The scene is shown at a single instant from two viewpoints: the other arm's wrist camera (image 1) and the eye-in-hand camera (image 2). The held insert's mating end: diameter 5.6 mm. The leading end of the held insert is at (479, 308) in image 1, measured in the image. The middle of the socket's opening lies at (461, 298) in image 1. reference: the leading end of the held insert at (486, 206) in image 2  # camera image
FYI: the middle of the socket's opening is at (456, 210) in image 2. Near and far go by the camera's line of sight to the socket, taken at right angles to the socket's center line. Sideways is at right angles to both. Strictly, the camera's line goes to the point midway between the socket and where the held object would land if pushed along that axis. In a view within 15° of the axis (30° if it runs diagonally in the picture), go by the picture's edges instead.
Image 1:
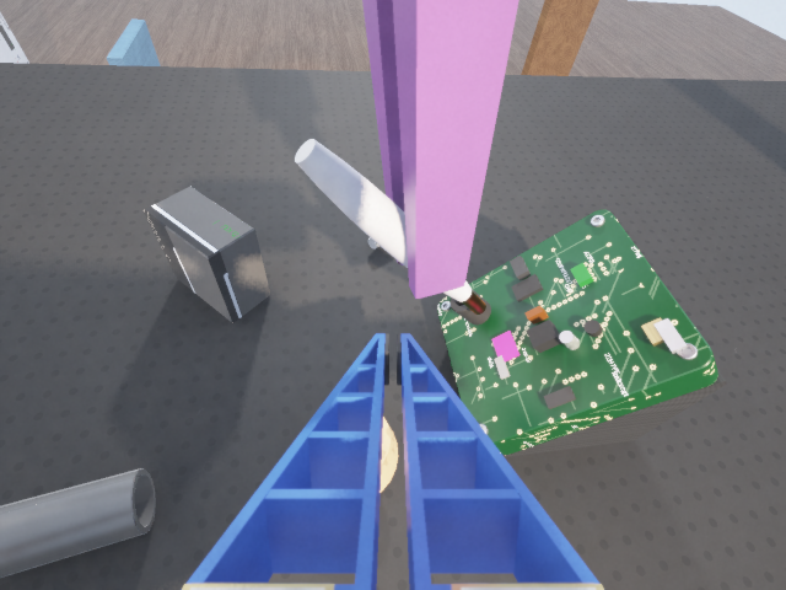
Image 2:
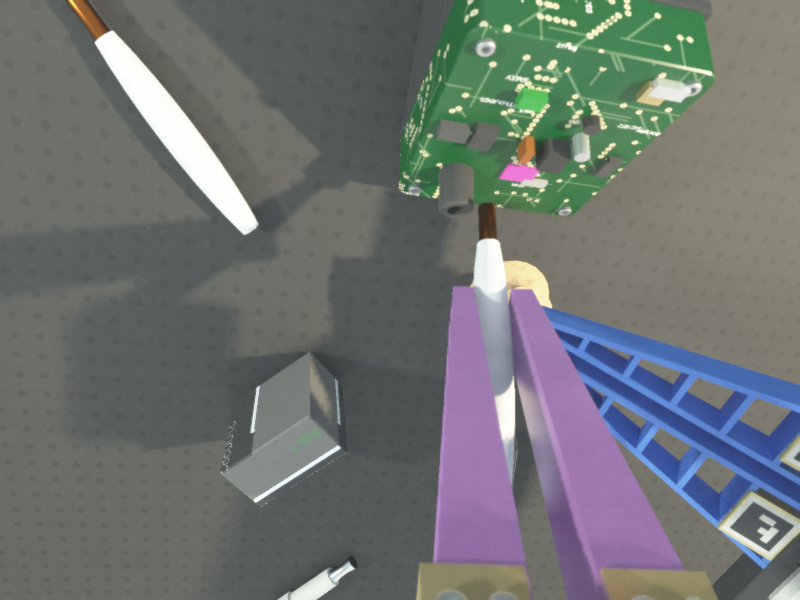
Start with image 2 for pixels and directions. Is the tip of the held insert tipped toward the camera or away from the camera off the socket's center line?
Away
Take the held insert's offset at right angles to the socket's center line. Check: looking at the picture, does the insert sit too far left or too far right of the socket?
Too far right
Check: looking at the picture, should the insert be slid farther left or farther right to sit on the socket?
Farther left
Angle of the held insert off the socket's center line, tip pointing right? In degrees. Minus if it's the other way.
-1
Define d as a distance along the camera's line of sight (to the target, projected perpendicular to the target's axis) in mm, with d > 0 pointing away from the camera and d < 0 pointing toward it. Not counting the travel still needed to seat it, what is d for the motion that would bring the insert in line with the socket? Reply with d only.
2.8
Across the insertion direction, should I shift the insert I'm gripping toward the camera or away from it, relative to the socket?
I should shift it away from the camera.
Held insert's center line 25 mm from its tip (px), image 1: (446, 277)
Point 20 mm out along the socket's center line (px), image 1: (433, 276)
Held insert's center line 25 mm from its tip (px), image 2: (489, 278)
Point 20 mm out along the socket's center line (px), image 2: (456, 267)
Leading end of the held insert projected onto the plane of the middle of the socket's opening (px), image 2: (486, 205)
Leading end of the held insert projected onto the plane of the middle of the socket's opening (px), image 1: (480, 308)
